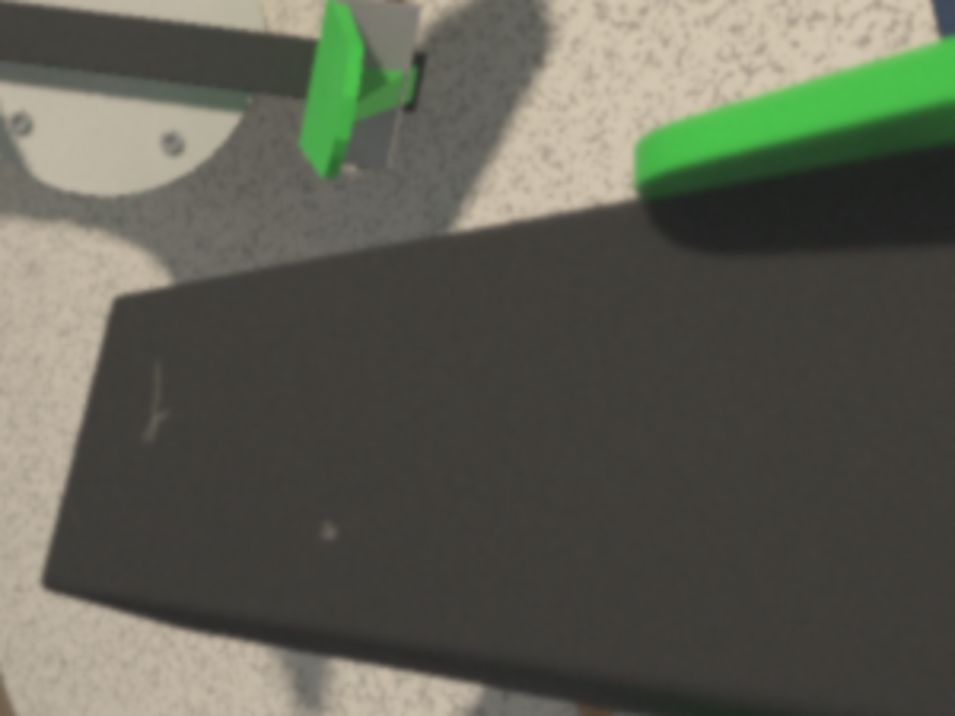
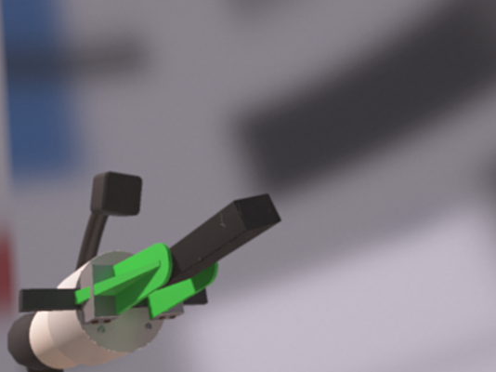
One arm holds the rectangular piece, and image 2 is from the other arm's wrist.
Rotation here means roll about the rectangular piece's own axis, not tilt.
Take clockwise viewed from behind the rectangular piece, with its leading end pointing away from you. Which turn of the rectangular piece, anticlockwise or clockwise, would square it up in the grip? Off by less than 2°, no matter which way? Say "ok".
Anticlockwise

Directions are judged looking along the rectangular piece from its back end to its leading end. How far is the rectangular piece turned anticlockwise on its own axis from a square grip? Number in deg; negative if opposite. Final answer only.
-16

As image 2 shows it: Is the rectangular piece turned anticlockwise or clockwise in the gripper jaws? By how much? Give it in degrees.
16° anticlockwise
